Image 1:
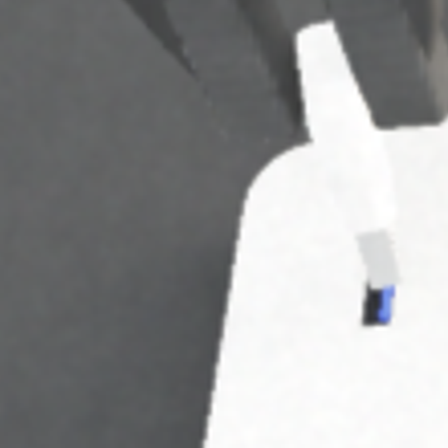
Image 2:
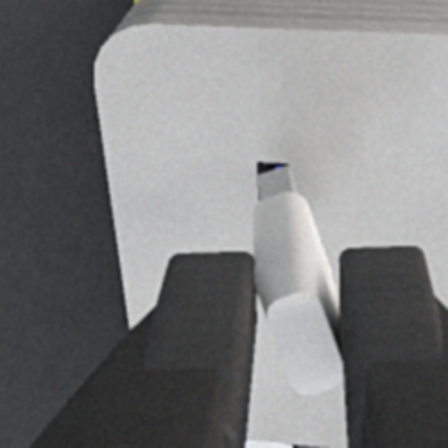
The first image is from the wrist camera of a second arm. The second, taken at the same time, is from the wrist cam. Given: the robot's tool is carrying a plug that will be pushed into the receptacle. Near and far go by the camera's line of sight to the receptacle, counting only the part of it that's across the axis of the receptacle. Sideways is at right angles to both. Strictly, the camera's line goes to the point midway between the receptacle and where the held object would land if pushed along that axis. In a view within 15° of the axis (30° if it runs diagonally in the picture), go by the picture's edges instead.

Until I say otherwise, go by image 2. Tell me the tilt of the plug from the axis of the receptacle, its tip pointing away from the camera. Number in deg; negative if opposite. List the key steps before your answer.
Tip at x=286, y=208
30 mm back along its center line: x=301, y=316
If it were straight, that would be at x=238, y=366
The difference has a component of 55.7 px nearer to the camera
At about 6.77 px/mm, that's 55.7 / 6.77 = 8.2 mm
Its back end leans asin(8.2 / 30) = 16° that way, so its tip points further from the camera
=> 16
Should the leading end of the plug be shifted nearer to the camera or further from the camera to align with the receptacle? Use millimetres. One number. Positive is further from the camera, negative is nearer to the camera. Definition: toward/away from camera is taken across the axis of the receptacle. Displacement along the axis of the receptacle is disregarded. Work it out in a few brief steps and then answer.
Image 2: tip at x=286, y=208, receptacle at x=274, y=198
Image 1: tip at x=382, y=256, receptacle at x=379, y=287
Let g be the gap along the axis, d the offset away from image 2's camera, and s the offset to the right in image 2
s ≈ 2.0 mm
In image 2 it looks 0.8 mm out along the axis: 0.6 g + 0.8 d - 0.01 s = 0.8
In image 1 it looks 2.7 mm out along the axis: 0.65 g - 0.38 d - 0.65 s = 2.7
Solving: g = 4.7 mm, d = -2.5 mm
=> 2.5
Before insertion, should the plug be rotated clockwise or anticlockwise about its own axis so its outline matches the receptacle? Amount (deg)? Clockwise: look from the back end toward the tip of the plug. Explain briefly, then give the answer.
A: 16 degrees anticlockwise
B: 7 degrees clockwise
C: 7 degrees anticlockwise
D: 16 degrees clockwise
Across its tip, its midline runs from x=270, y=213 to x=301, y=202
Matched to the receptacle, that would run from x=270, y=209 to x=302, y=207
So it's rolled about 16° anticlockwise
=> D
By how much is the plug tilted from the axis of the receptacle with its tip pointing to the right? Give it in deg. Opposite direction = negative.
-10
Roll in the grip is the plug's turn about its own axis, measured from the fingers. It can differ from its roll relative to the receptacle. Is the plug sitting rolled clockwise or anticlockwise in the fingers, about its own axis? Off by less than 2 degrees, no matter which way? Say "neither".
Anticlockwise
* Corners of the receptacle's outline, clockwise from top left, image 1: x=368, y=252, x=399, y=246, x=391, y=324, x=359, y=329
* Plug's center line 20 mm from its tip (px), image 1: x=351, y=150
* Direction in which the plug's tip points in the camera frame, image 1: [0.11, 0.66, 0.74]
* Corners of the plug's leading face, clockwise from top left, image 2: x=257, y=175, x=288, y=164, x=315, y=240, x=284, y=250
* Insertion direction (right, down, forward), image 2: [0.13, -0.42, 0.90]
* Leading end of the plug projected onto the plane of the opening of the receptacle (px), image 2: x=292, y=188
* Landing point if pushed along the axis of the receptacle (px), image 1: x=398, y=273
